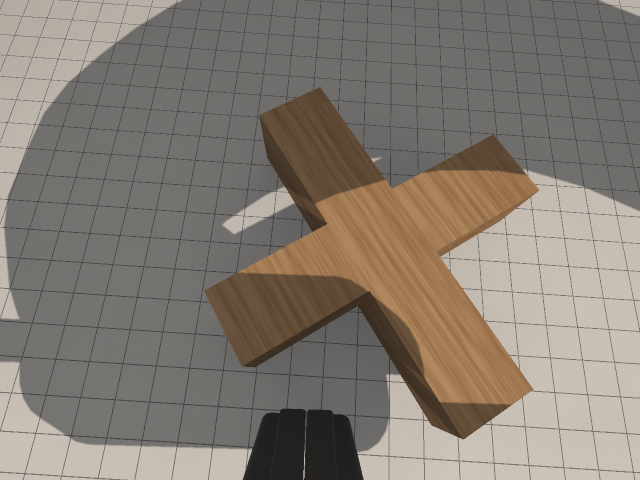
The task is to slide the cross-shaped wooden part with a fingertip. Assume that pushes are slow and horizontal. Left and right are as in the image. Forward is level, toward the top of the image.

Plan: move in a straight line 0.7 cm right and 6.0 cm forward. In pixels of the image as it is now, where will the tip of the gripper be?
(330, 218)

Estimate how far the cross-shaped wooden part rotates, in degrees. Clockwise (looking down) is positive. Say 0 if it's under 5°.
34
